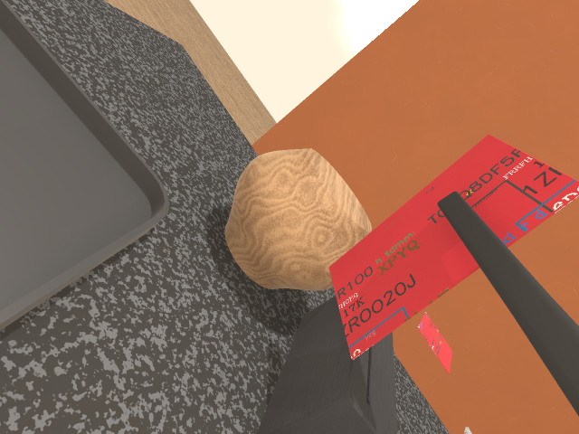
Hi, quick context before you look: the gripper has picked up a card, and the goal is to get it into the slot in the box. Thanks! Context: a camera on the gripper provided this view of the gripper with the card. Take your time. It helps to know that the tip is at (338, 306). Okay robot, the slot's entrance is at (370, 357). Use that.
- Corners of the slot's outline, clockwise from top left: (371, 324), (372, 326), (369, 403), (367, 400)
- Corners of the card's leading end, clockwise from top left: (328, 269), (330, 270), (352, 356), (350, 355)
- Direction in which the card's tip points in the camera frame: [-0.71, 0.65, 0.28]
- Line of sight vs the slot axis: 70°
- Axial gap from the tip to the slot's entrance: 3.4 mm
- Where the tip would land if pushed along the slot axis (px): (331, 310)
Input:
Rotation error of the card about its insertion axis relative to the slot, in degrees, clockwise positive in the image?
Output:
-20
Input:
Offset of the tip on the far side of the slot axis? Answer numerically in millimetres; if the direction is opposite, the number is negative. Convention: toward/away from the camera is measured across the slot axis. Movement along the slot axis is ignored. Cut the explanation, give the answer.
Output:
-10.8
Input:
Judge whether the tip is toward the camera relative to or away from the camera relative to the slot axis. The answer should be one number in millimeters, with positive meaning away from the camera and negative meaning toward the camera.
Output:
-10.8
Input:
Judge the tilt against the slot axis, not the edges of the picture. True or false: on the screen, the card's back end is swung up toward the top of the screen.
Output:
True
